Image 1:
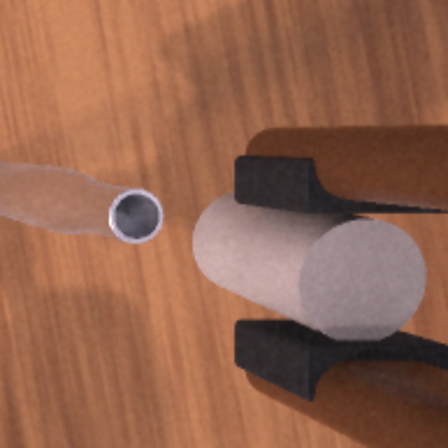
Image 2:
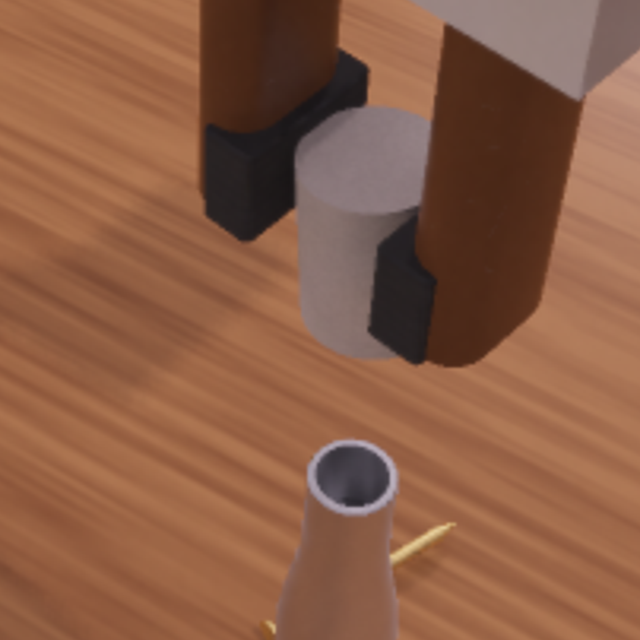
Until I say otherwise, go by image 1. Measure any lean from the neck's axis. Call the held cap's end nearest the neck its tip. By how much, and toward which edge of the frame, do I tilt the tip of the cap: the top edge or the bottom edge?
5° toward the bottom edge

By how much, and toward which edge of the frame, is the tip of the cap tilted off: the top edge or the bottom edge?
5° toward the top edge
